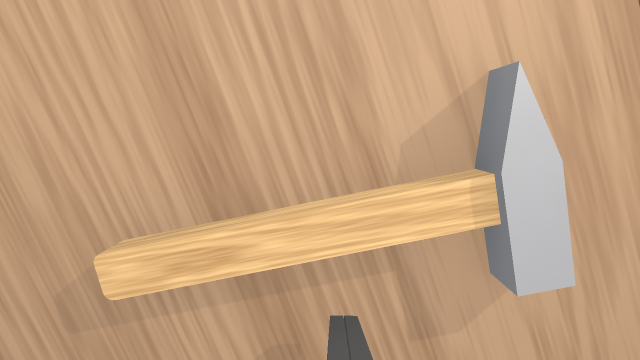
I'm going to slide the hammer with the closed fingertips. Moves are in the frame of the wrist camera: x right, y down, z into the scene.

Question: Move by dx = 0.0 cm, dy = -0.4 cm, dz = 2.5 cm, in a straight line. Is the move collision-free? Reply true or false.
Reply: false
